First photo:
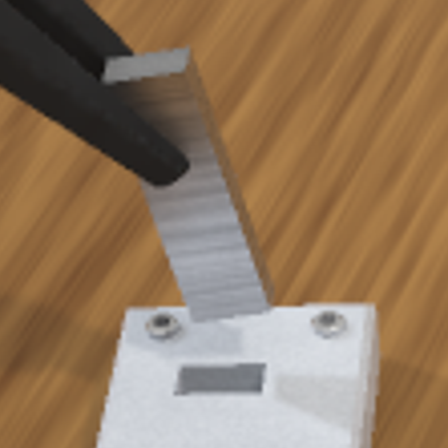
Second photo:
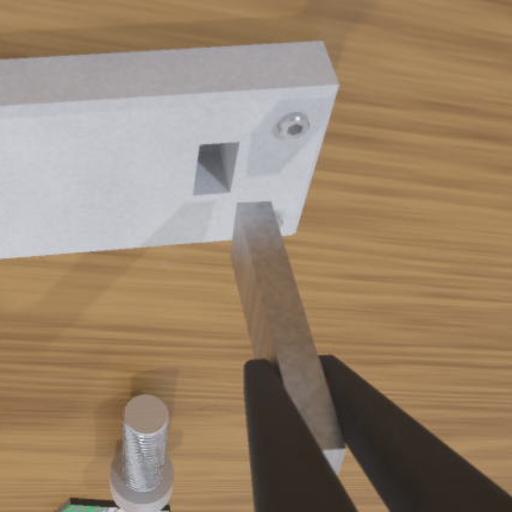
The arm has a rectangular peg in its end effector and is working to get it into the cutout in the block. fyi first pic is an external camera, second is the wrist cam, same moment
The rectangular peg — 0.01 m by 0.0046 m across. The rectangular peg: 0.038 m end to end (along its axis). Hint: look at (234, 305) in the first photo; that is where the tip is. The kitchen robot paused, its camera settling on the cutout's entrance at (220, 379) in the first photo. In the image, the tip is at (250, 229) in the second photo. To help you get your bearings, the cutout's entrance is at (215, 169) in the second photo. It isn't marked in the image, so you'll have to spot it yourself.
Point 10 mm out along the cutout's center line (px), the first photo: (211, 317)
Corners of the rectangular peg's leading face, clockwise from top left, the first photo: (197, 298), (274, 287), (271, 312), (192, 323)
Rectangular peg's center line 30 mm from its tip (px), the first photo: (165, 118)
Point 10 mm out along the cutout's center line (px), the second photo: (228, 226)
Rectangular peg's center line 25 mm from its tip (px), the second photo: (289, 376)
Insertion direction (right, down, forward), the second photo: [-0.13, -0.79, 0.60]
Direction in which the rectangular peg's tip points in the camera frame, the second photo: [-0.09, -0.68, 0.72]
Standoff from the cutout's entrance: 9 mm
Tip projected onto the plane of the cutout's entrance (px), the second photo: (237, 178)
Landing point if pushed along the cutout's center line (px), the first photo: (241, 361)

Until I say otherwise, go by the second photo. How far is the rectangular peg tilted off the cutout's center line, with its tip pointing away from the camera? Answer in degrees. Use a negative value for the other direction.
9.5

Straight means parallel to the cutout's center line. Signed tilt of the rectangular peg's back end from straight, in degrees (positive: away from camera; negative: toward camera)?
-9.5°

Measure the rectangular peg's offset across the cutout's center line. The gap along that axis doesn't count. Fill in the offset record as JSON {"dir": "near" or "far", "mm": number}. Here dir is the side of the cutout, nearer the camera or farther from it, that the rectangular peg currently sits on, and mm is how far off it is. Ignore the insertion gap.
{"dir": "far", "mm": 3}

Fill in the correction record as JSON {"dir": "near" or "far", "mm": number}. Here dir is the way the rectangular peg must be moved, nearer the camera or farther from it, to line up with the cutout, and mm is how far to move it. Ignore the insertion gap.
{"dir": "near", "mm": 3}

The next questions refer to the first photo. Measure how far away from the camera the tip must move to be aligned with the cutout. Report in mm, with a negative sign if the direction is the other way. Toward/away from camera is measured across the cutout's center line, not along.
-3
